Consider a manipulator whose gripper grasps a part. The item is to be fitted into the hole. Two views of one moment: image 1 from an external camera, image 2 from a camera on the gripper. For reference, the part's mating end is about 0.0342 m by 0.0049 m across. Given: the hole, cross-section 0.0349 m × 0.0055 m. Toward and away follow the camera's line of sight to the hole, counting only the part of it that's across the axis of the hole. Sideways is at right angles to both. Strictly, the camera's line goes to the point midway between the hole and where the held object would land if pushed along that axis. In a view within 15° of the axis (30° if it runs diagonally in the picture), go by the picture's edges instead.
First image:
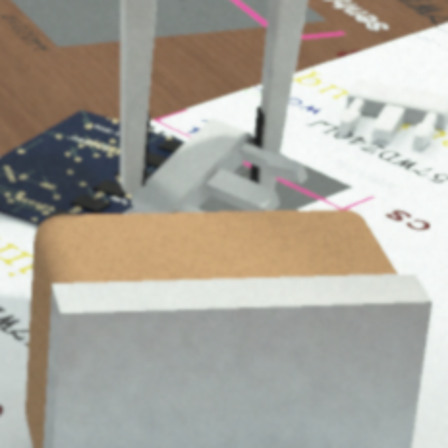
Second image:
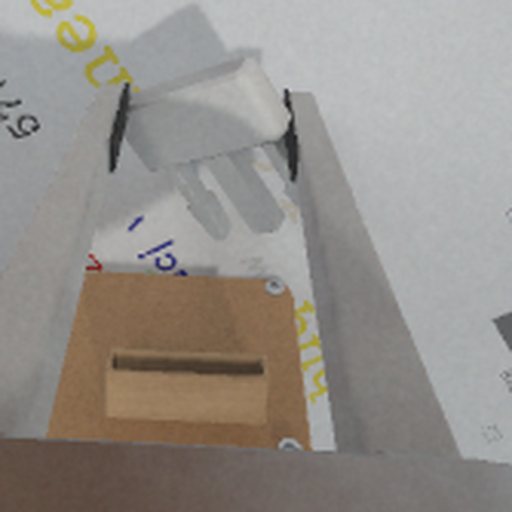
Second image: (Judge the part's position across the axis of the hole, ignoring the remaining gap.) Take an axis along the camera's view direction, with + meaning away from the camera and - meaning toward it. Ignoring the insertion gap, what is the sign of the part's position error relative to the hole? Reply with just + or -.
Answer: +
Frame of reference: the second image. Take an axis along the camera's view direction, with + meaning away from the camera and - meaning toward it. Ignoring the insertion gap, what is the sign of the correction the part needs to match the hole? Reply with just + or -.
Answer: -
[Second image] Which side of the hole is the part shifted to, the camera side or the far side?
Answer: The far side, 7.4 mm.
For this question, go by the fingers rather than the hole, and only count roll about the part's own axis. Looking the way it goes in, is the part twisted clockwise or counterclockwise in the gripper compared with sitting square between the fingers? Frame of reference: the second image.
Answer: It's twisted clockwise in the gripper.
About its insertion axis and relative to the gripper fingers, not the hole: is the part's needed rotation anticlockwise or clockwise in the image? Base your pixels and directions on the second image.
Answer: anticlockwise
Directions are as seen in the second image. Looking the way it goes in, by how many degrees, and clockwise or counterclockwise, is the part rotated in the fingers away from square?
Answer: It's rotated 29° clockwise away from square.
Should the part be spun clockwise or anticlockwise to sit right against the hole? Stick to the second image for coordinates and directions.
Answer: anticlockwise
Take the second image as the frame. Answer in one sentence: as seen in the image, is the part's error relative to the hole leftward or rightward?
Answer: Its error is rightward.
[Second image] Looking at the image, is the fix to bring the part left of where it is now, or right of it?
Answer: The fix is to bring it left.
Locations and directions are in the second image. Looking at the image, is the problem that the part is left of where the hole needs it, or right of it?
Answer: It's right of it.
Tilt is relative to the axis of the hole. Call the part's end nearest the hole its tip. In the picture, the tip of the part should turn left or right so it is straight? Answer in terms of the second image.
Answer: left
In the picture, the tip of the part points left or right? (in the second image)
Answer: right
